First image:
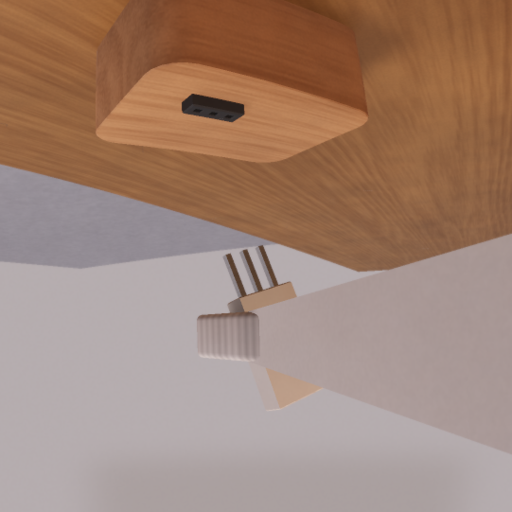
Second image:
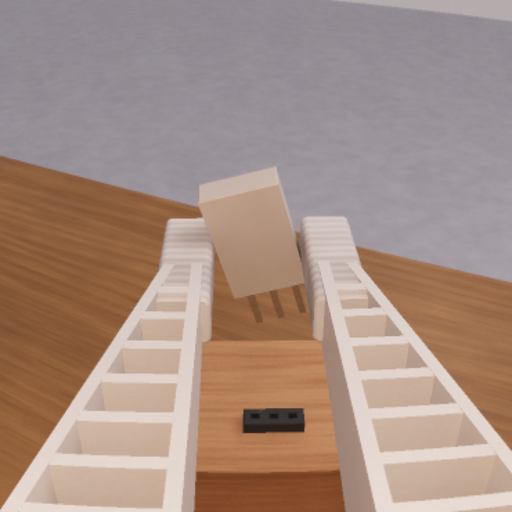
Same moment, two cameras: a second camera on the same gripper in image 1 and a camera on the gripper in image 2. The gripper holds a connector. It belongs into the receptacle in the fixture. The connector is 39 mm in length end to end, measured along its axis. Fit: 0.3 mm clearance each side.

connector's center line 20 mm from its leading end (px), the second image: [260, 252]
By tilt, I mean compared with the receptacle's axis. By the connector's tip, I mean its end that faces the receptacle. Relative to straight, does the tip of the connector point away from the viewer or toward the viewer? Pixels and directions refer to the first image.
away
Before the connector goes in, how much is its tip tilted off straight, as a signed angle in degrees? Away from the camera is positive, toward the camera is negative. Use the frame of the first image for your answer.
+2°
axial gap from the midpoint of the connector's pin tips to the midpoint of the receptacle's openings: 41 mm
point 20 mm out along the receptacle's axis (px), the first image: [217, 181]
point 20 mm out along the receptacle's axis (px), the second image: [275, 357]
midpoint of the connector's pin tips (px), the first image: [243, 250]
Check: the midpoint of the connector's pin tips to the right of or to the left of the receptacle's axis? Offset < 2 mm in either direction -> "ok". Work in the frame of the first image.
right
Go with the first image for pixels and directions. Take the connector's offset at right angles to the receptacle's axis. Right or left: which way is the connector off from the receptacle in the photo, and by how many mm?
Right, 6 mm
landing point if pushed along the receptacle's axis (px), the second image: [277, 444]
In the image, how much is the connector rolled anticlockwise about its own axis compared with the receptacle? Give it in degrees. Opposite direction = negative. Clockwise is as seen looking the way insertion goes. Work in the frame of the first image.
1
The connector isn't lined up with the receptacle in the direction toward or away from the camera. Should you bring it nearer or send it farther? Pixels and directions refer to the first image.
Farther
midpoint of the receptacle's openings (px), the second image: [273, 415]
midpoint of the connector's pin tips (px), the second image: [281, 315]
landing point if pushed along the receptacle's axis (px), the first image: [233, 98]
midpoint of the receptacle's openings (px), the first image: [213, 114]
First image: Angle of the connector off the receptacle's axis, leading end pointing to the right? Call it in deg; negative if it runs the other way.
-19
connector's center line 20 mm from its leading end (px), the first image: [272, 326]
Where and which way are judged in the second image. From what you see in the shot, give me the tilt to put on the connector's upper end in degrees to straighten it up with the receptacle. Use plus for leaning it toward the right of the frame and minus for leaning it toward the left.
14°
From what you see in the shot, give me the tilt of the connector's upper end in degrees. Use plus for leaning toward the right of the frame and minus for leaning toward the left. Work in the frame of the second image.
-14°
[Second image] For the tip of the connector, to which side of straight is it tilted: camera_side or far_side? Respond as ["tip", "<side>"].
["tip", "far_side"]
